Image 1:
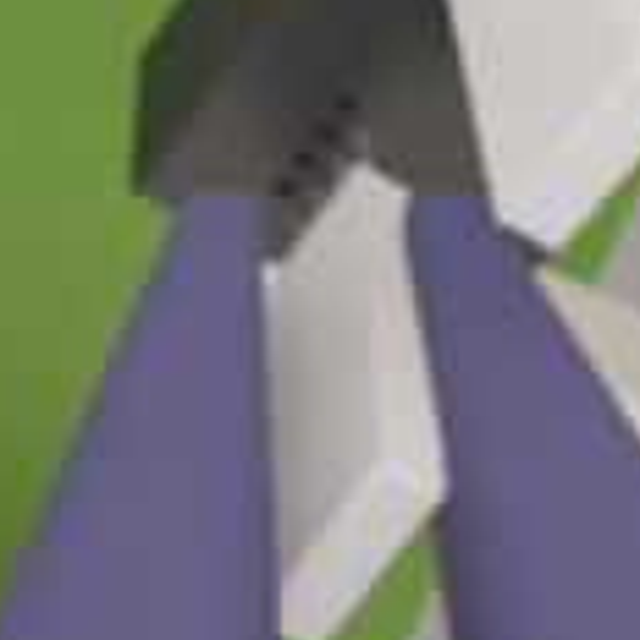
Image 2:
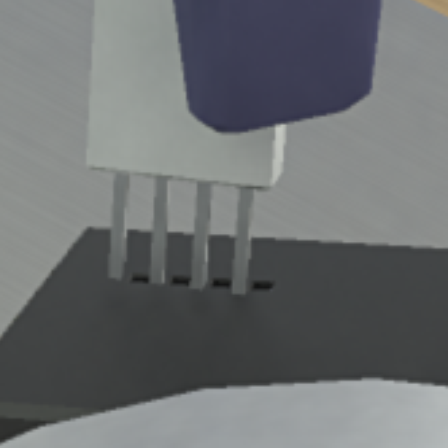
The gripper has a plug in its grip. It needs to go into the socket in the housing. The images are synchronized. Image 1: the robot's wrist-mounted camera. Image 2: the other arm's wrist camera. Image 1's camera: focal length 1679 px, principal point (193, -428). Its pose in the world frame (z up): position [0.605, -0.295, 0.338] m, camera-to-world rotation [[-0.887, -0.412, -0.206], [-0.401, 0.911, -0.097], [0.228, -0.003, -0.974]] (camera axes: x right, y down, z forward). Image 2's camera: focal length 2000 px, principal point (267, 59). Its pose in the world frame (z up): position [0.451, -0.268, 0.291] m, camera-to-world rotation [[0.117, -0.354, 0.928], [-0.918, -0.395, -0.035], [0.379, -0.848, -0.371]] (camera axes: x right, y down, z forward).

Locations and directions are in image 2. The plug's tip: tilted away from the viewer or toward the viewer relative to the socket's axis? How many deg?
3 degrees toward
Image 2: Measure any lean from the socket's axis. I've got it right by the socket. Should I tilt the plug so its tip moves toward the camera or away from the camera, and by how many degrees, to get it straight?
Tip away from the camera, 3°
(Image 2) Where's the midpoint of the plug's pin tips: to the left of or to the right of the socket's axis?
left
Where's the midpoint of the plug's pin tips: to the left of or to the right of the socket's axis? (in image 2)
left
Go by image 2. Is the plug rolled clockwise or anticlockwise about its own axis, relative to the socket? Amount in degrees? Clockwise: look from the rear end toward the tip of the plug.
1 degree anticlockwise
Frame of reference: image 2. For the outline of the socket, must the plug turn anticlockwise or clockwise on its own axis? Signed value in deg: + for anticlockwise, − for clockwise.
-1
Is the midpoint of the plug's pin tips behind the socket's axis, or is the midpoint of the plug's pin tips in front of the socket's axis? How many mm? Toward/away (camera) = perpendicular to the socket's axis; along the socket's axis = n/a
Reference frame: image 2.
1 mm in front
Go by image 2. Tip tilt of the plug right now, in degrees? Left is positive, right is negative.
+5°
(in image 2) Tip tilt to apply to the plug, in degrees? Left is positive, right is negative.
-5°
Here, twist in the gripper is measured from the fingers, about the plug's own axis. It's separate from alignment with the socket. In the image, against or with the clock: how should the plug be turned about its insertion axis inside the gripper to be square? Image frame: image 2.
against the clock
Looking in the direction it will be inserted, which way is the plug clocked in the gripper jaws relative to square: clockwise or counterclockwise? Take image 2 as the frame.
Clockwise
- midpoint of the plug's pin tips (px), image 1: (330, 175)
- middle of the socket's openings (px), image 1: (315, 148)
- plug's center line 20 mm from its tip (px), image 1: (340, 391)
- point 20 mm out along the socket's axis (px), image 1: (333, 389)
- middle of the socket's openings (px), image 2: (200, 281)
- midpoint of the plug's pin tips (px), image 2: (177, 284)
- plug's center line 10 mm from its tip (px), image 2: (187, 124)
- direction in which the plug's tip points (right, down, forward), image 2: [-0.07, 0.97, 0.22]
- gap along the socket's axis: 0 mm
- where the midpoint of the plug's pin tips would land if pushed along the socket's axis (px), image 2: (177, 291)
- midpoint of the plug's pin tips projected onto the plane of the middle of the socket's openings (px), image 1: (329, 171)
